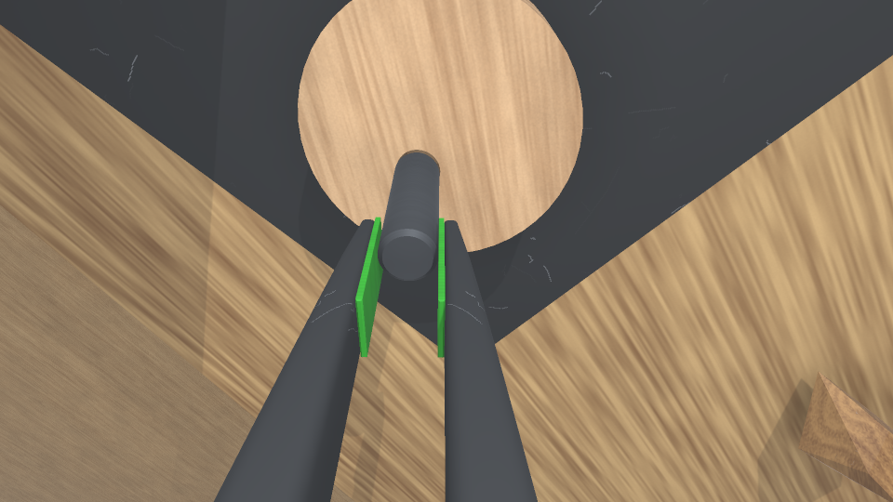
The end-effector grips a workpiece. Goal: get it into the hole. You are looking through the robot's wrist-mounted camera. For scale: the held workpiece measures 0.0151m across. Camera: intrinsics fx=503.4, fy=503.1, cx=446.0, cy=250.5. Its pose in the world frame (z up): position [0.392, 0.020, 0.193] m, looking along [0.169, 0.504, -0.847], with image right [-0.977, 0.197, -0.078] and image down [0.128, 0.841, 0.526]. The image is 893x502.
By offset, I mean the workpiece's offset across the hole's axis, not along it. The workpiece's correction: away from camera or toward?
Away from the camera.
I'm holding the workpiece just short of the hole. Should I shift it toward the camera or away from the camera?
I should shift it away from the camera.
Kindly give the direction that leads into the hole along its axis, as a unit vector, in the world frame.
[0.00, 0.00, -1.00]
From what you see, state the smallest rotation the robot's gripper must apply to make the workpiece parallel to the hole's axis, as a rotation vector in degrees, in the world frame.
[0, 5, 0]
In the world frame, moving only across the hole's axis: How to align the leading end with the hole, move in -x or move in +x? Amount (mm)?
+x, 1 mm
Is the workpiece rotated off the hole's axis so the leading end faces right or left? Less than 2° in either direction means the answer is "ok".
Left
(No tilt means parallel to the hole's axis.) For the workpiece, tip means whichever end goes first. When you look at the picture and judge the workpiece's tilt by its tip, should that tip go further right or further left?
The tip should go further right.
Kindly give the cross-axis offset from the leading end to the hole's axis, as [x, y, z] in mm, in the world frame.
[0.5, 1.3, 0.0]
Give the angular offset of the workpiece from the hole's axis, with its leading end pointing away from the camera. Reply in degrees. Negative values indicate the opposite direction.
2.4
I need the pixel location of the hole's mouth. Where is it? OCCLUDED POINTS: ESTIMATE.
[418, 170]
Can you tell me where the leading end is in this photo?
[417, 172]
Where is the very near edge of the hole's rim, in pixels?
[424, 151]
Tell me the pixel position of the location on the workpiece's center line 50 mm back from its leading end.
[408, 247]
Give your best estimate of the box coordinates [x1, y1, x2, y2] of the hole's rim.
[396, 149, 440, 191]
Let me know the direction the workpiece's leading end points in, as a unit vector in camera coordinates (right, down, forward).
[-0.01, -0.51, 0.86]
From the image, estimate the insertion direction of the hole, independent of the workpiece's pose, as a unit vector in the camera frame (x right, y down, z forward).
[0.08, -0.53, 0.85]
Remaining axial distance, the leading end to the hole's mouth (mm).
4 mm
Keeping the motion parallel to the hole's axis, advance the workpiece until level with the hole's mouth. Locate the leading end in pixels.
[418, 167]
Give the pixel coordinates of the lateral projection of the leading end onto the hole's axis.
[416, 176]
